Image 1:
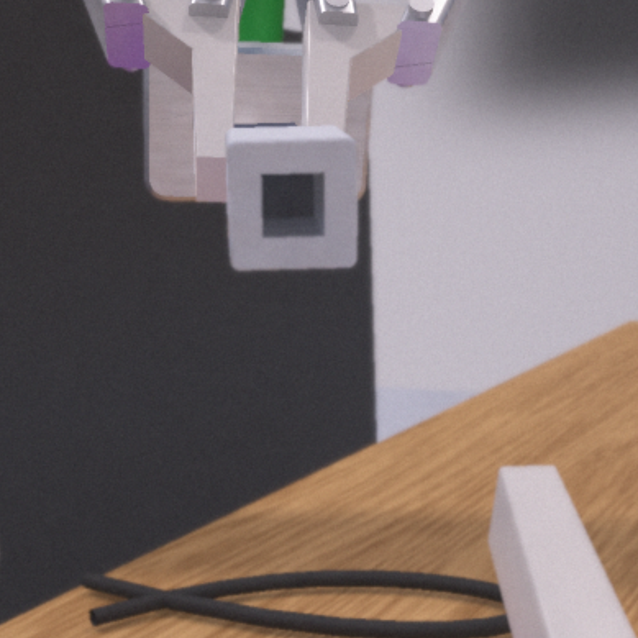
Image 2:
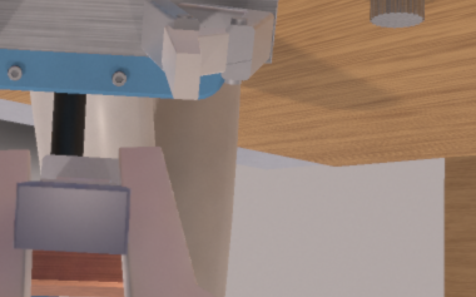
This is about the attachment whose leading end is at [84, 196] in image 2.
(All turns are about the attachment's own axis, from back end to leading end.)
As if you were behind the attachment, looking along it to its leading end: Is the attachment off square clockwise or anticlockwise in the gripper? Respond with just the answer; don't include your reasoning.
Clockwise
